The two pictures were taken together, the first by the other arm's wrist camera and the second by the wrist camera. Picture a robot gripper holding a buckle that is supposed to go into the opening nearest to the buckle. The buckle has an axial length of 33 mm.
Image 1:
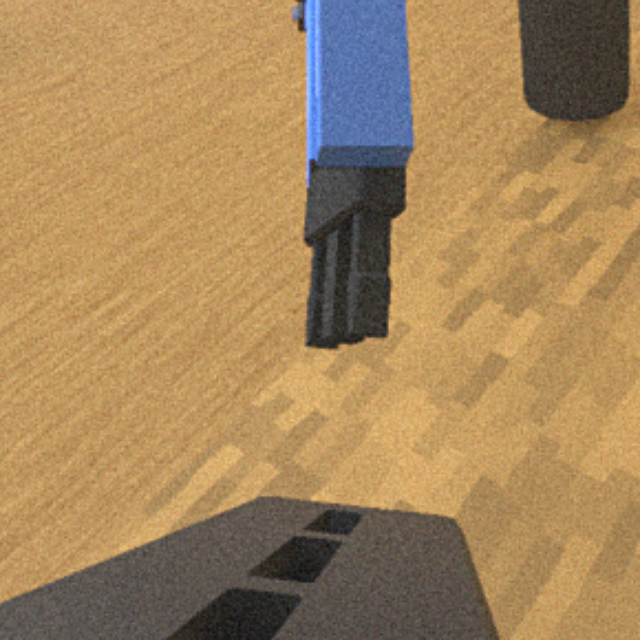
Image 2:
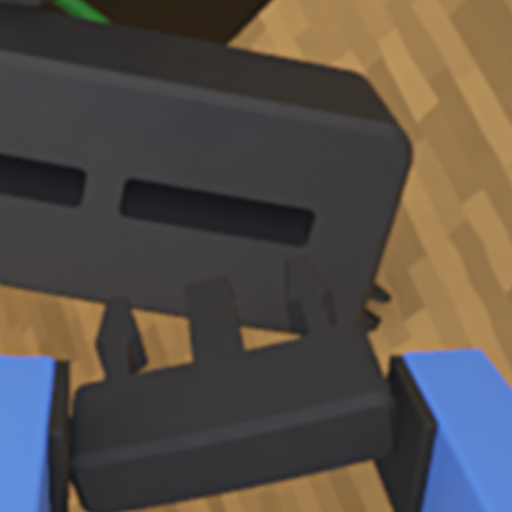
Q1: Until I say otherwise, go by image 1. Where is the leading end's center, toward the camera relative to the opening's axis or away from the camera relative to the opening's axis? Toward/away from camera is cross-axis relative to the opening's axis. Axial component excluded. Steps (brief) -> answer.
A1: Image 1: leading end at (342, 342), opening at (336, 520)
Image 2: leading end at (210, 297), opening at (217, 213)
Let g be the gap along the axis, d the offset away from image 1's camera, and s the offset to the right in image 1
s ≈ -0.5 mm
In image 1 it looks 26.3 mm out along the axis: 0.99 g + 0.11 d = 26.3
In image 2 it looks -2.6 mm across the axis (right is positive): 0.97 d - 0.26 s = -2.6
Solving: g = 26.9 mm, d = -2.8 mm
So: toward
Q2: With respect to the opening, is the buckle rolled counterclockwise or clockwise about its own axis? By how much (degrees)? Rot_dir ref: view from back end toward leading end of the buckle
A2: 25 deg counterclockwise
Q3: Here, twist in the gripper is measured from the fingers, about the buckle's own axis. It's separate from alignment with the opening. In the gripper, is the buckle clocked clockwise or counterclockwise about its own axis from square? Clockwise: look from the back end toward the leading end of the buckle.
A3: counterclockwise
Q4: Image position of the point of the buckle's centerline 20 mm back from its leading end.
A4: (349, 226)
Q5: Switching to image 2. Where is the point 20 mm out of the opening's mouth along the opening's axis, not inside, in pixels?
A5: (227, 276)
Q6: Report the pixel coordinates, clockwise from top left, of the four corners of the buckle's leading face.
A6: (104, 299), (307, 254), (314, 292), (116, 336)
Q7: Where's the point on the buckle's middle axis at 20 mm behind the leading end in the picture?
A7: (224, 387)
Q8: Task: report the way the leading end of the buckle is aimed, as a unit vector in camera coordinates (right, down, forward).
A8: [0.00, -0.30, 0.95]
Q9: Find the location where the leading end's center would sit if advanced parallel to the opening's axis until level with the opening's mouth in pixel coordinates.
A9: (200, 209)
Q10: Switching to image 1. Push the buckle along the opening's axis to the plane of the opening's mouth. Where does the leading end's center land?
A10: (333, 522)
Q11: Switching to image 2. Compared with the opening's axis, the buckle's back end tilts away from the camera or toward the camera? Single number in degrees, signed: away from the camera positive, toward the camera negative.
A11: 1
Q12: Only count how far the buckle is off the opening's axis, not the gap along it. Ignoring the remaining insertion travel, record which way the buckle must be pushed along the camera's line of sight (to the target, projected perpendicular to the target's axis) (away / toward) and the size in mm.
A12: Away, 1.1 mm
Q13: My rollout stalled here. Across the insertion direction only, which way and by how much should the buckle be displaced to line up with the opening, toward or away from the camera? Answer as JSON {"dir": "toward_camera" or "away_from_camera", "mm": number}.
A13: {"dir": "away_from_camera", "mm": 1.1}
